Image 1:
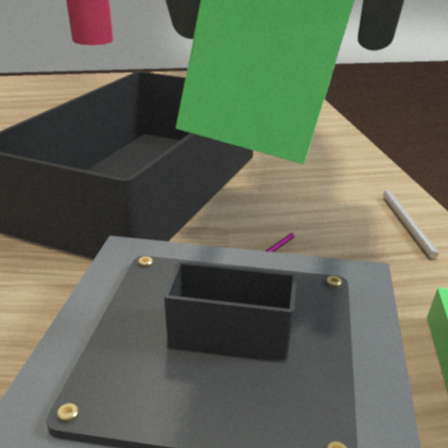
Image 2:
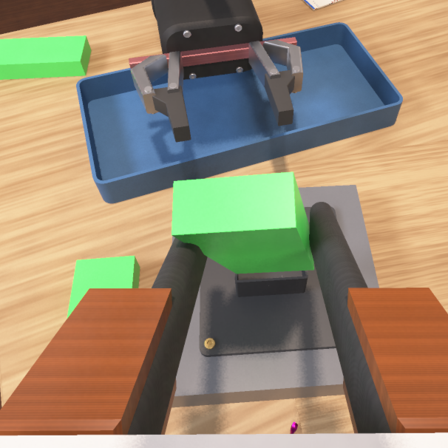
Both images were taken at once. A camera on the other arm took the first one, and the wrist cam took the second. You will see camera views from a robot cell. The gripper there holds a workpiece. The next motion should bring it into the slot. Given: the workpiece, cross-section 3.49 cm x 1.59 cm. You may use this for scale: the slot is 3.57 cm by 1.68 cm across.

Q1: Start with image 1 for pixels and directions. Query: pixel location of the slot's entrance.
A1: [232, 285]
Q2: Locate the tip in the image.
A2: [243, 144]
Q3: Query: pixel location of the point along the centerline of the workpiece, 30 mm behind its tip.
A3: [274, 21]
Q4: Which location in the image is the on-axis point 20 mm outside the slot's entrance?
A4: [234, 226]
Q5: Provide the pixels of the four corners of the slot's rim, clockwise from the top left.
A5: [180, 263], [292, 275], [289, 309], [168, 295]
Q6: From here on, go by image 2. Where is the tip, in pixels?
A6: [274, 254]
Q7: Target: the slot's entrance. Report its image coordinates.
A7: [270, 263]
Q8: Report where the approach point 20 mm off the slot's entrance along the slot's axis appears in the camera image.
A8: [271, 245]
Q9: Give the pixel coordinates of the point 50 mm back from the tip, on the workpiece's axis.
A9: [254, 230]
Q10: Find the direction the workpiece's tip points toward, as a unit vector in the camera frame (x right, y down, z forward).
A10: [0.15, 0.32, 0.93]
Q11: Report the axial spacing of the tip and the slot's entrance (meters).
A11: 0.0377 m
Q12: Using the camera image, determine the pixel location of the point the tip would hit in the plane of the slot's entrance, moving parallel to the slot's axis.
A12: [272, 288]
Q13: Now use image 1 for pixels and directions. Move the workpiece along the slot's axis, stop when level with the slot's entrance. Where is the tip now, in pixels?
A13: [238, 260]
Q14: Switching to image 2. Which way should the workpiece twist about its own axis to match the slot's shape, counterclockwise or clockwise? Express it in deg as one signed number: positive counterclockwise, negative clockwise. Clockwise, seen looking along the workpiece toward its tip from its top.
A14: +4
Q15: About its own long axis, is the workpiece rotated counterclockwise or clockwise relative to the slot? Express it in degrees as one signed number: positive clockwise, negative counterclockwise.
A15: +4
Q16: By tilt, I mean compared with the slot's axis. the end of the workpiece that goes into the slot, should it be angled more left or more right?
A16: left
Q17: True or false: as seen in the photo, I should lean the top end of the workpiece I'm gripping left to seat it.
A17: False
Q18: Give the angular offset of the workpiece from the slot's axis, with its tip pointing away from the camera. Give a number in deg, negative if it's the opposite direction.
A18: +18
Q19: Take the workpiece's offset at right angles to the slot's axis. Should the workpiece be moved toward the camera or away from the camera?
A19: away from the camera
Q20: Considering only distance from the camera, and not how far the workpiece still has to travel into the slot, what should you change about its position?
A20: Move it farther from the camera
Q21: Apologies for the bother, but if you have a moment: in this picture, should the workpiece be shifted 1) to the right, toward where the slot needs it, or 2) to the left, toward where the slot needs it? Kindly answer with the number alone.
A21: 2
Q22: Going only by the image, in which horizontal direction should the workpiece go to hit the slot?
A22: Leftward
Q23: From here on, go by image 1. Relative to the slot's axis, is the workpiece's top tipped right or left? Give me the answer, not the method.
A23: Right
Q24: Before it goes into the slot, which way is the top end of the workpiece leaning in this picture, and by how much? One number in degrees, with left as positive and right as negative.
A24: -12°
